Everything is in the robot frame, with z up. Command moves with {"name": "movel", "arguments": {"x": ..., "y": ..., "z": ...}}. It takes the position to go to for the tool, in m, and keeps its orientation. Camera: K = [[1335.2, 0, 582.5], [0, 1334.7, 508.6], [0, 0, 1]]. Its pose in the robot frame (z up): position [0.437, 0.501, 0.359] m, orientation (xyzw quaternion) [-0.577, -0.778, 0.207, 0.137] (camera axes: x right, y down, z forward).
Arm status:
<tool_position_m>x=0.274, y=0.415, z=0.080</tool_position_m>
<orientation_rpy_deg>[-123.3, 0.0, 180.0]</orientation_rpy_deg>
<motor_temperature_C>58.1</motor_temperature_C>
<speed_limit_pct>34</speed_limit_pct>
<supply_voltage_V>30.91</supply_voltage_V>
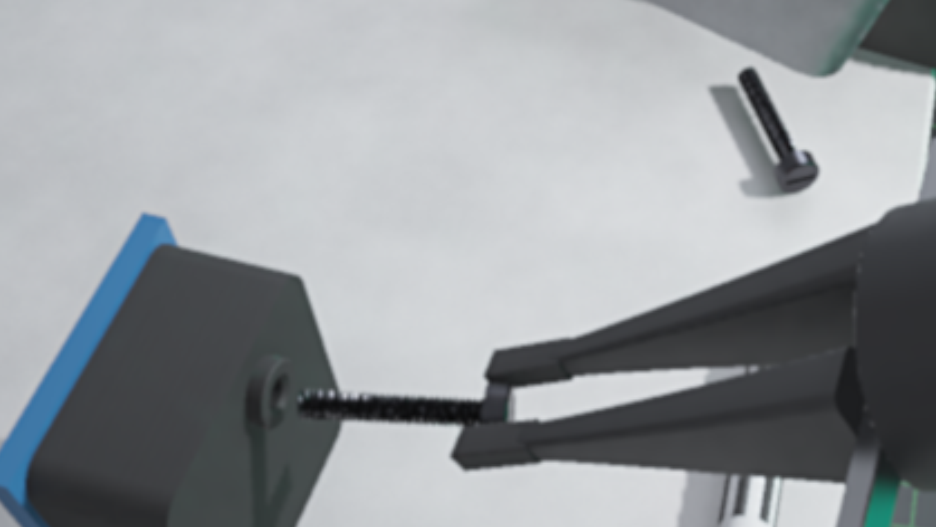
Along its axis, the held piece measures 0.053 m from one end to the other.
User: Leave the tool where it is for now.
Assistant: {"name": "movel", "arguments": {"x": 0.274, "y": 0.415, "z": 0.080}}
